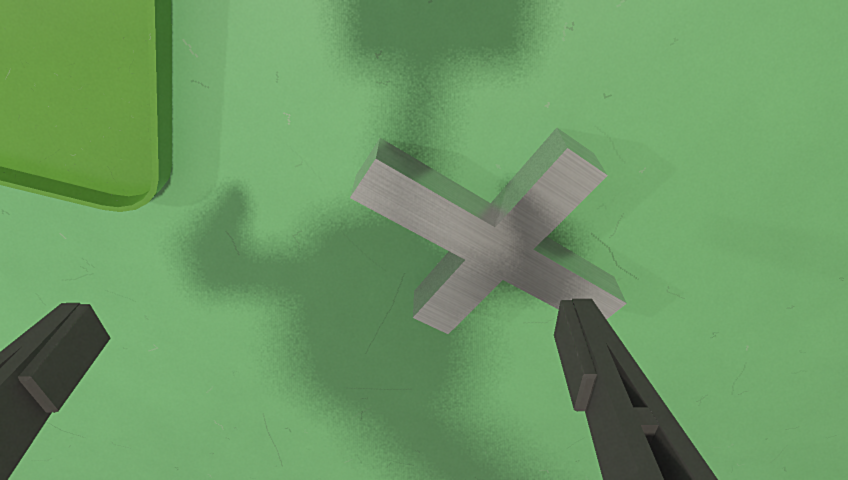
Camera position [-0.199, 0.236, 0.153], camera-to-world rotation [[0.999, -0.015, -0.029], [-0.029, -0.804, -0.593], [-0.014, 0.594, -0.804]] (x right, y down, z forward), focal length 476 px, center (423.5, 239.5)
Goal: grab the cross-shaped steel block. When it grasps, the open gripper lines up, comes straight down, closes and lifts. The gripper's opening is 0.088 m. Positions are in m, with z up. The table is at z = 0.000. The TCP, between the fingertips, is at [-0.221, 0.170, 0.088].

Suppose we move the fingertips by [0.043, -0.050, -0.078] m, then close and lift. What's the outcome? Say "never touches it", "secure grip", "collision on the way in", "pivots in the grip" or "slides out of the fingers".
secure grip

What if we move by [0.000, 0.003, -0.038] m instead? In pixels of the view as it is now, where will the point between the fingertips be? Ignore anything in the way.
[351, 203]

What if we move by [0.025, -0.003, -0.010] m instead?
[455, 293]
